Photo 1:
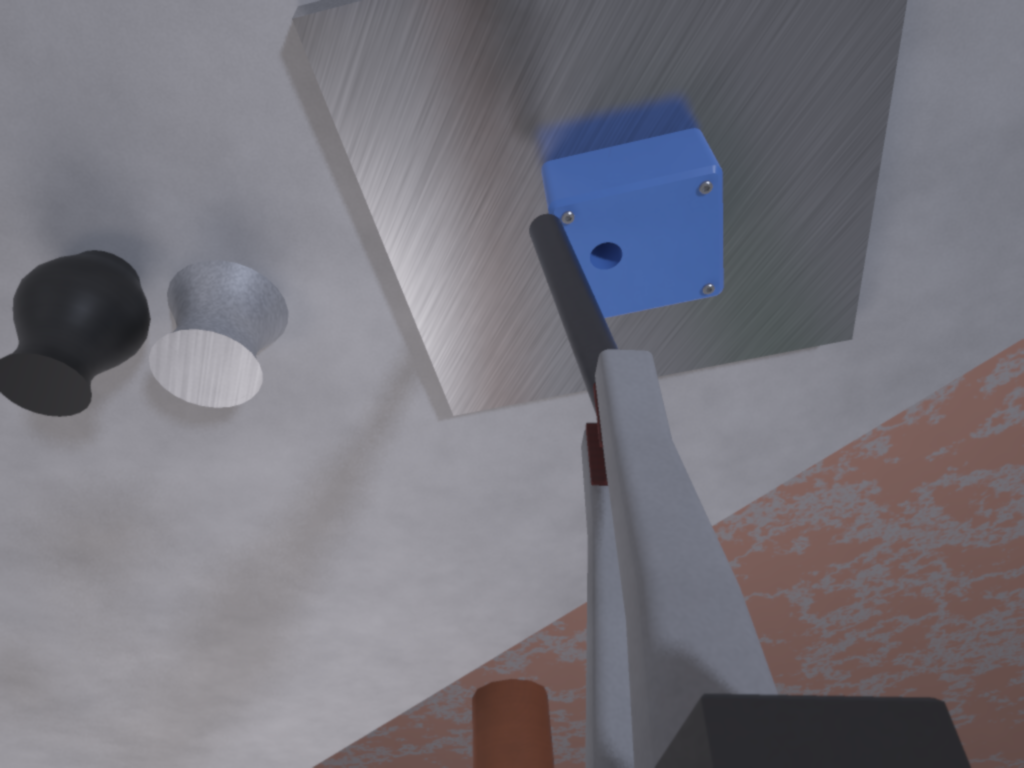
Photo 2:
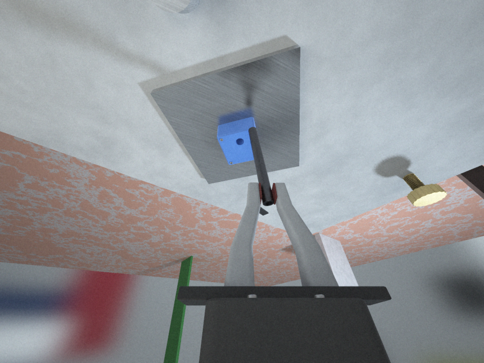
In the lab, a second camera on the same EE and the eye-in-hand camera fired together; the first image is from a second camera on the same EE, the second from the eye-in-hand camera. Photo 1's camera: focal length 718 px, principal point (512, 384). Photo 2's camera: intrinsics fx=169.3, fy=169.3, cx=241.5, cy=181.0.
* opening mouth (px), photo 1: (606, 256)
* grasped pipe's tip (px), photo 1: (545, 229)
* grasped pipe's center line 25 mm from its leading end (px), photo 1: (564, 274)
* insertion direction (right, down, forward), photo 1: [-0.06, -0.70, 0.71]
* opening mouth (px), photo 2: (239, 141)
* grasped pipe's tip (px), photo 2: (252, 130)
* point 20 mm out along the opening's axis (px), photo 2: (240, 151)
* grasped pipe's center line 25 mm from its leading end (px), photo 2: (255, 145)
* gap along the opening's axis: 7.5 mm
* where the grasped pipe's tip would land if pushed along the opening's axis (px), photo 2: (252, 126)
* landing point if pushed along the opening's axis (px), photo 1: (543, 215)

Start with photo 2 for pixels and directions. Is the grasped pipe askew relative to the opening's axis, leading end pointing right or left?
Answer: left

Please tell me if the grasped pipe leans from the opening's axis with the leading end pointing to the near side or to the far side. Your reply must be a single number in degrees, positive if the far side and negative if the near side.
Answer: -6

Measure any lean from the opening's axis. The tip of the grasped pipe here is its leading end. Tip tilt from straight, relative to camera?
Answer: 6° toward the camera.

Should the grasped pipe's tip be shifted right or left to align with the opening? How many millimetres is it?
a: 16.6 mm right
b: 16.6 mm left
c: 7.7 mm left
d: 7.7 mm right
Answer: b

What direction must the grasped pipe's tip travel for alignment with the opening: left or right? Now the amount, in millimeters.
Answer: 16.6 mm left

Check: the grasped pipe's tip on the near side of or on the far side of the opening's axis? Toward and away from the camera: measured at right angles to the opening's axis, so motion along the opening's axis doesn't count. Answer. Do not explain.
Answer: near side

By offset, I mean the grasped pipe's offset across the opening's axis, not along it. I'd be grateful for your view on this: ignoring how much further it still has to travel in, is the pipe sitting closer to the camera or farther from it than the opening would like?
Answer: closer

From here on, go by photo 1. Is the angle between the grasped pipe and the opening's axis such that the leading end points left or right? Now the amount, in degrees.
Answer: 7° left

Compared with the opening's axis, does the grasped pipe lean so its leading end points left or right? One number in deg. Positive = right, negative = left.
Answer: -7
